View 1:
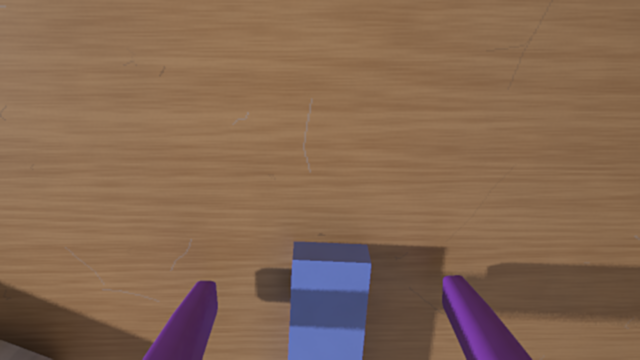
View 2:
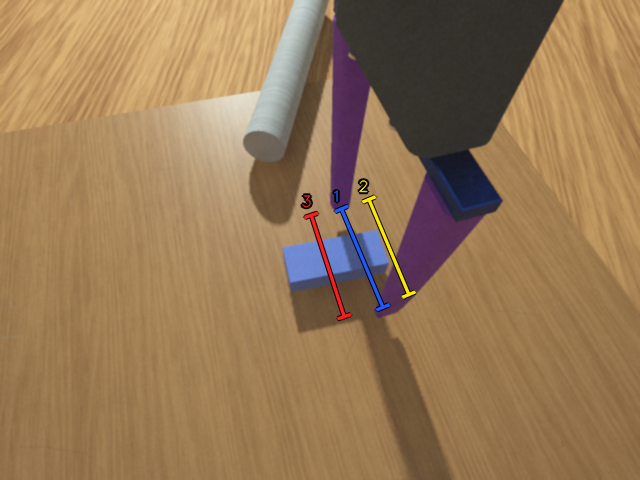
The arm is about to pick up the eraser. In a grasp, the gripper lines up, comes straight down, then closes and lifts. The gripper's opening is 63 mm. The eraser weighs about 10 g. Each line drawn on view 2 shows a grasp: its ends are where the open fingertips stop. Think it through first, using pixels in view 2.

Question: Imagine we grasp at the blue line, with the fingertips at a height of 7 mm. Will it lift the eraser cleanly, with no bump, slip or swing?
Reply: Open fingertips: (341, 208) and (382, 307)
Way in: clear.
The fingers overlap it by 4 mm from their tips.
Width at the pads: 21 mm
Once gripped, the pads press on it head-on.
Weight: about 10 g
Center of mass: (334, 260), 14 mm horizontally from the middle of where it's gripped
The pads can hold that.
Answer: Yes
